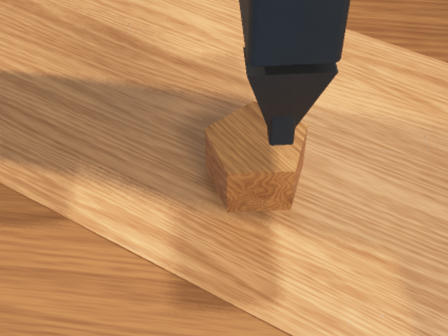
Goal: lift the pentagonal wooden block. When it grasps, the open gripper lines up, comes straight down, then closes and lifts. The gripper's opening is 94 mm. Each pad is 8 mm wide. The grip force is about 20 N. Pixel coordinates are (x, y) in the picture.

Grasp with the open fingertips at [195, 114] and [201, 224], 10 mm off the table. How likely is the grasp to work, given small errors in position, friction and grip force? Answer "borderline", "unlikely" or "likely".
unlikely
